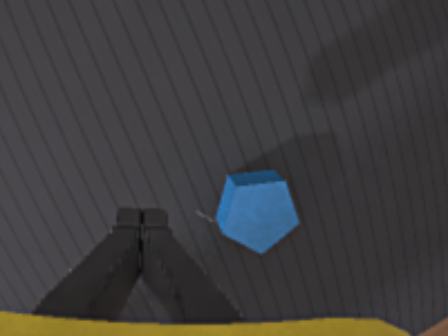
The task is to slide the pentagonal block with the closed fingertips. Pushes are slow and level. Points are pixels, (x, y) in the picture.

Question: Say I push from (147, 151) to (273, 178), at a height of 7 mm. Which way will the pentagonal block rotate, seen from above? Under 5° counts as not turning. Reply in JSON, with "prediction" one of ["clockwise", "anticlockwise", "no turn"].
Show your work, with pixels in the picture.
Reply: In the picture, it goes mostly right.
The center of mass is at (256, 209).
The push's line passes above the center of mass.
Pushing right, above the center of mass, turns it clockwise.
Answer: {"prediction": "clockwise"}
